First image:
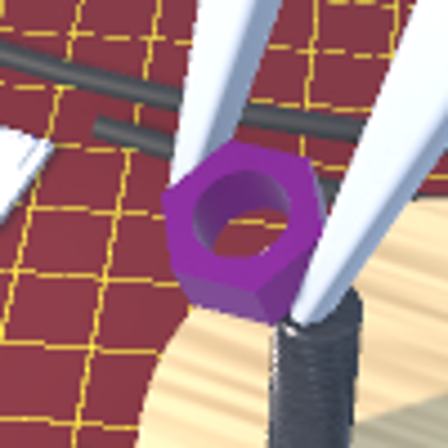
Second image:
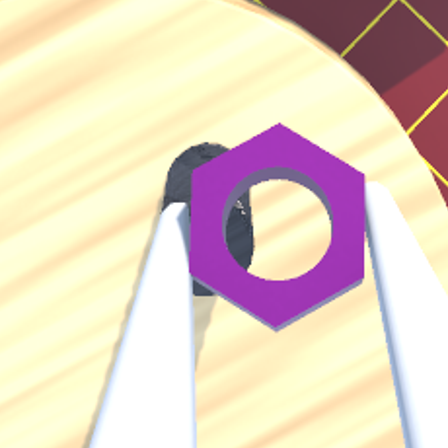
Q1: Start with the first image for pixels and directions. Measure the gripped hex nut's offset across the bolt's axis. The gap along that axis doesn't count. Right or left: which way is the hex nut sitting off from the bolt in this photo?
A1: left

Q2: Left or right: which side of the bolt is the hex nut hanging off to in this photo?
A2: left

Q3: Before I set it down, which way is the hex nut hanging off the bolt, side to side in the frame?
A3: Left

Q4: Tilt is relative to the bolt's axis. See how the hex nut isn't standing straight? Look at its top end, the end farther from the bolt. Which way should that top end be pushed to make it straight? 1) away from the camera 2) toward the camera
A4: 1

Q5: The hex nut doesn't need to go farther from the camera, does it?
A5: No, it doesn't.

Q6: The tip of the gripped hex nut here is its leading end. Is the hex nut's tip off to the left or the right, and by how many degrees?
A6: The right, 13°

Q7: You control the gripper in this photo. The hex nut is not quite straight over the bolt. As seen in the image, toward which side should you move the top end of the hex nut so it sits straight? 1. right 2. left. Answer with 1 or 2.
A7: 1

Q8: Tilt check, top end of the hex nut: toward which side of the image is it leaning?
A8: Left
